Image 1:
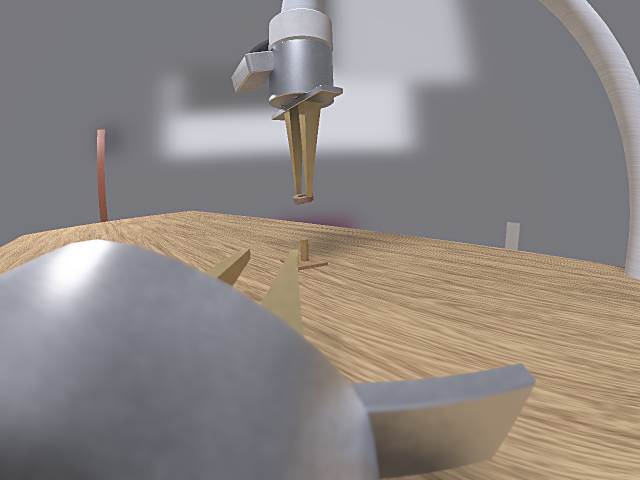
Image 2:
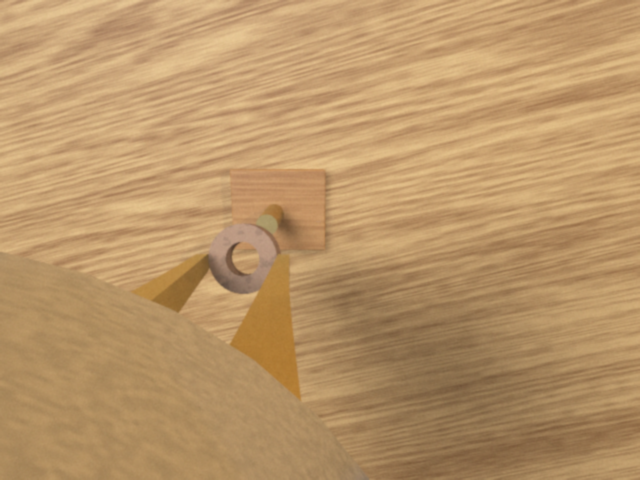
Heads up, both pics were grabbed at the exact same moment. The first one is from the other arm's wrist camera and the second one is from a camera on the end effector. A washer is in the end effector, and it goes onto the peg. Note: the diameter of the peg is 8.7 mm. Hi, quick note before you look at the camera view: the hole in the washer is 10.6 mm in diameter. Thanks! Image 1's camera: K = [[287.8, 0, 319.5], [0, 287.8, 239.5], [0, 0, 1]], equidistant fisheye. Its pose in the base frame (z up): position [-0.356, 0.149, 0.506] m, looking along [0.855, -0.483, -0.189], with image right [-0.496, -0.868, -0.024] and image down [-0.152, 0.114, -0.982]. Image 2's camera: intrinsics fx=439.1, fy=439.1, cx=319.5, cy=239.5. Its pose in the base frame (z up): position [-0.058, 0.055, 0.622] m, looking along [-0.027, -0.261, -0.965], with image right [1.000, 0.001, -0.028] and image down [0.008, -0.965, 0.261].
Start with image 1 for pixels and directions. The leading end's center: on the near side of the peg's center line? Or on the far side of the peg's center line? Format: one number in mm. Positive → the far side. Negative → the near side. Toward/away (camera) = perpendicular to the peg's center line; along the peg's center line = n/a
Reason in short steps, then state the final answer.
Image 1: leading end at (303, 201), peg at (304, 239)
Image 2: leading end at (248, 257), peg at (266, 225)
Let g be the gap along the axis, d the offset away from image 1's camera, and s the offset to the right in image 1
s ≈ 1.0 mm
In image 1 it looks 39.7 mm out along the axis: 0.98 g + 0.18 d = 39.7
In image 2 it looks 0.5 mm across the axis (right is positive): 0.99 d + 0.12 s = 0.5
Solving: g = 40.4 mm, d = 0.4 mm
Final answer: 0.4
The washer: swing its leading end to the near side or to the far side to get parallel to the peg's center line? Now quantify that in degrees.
Near side, 10°
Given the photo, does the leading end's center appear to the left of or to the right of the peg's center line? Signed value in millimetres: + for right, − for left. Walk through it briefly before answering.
Leading end at (303, 201), peg at (304, 239)
Gap along the axis ≈ 40.3 mm
Pushed straight on, it lands at (304, 238)
Its miss has a component of 0.9 px right
Scale that way ≈ 0.93 px/mm
Offset = 0.9 / 0.93 = 1.0 mm
Final answer: 1.0
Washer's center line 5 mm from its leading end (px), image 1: (302, 196)
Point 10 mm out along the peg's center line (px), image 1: (303, 229)
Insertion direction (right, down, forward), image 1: [0.02, 0.98, 0.19]
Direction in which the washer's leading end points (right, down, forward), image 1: [0.16, 0.92, 0.37]
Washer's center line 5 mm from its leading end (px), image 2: (243, 258)
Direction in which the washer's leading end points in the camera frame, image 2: [0.12, -0.05, 0.99]
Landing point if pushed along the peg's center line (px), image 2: (266, 227)
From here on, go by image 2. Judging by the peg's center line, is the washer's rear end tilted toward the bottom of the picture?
No
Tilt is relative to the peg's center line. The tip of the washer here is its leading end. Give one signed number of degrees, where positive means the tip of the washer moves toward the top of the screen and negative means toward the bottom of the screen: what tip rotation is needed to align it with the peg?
12
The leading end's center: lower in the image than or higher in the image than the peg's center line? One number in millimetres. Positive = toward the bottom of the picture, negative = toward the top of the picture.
1.1
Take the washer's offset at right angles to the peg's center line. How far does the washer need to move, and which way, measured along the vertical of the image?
1.1 mm toward the top
